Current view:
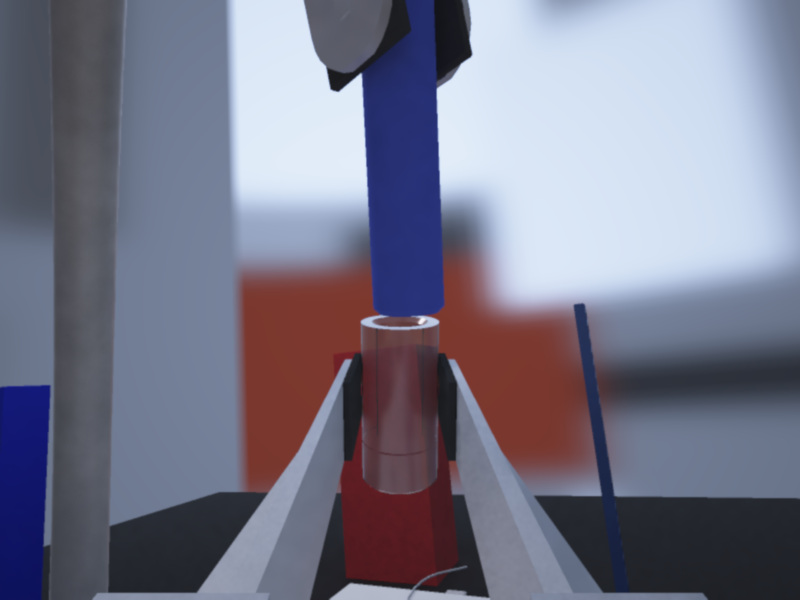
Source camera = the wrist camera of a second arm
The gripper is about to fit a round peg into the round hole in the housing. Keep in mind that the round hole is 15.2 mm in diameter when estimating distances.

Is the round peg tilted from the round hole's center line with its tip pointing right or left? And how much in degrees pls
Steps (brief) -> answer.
Tip at (409, 312)
30 mm back along its center line: (402, 159)
If it were straight, that would be at (409, 158)
The difference has a component of 6.9 px left
At about 5.19 px/mm, that's 6.9 / 5.19 = 1.3 mm
Its tail end leans asin(1.3 / 30) = 2° that way, so its tip points right
Answer: 2° right
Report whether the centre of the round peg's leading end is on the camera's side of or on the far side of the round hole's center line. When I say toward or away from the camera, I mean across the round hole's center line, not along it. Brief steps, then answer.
Tip at (409, 312), round hole at (399, 321)
Gap along the axis ≈ 12.7 mm
Pushed straight in, it lands at (408, 373)
Its miss has a component of 49.9 px towards the camera
Scale that way ≈ 0.89 px/mm
Offset = 49.9 / 0.89 = 56.1 mm
Answer: Camera's side
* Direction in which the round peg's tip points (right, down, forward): [0.04, 0.99, 0.10]
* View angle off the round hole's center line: 79°
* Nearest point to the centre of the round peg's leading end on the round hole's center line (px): (399, 281)
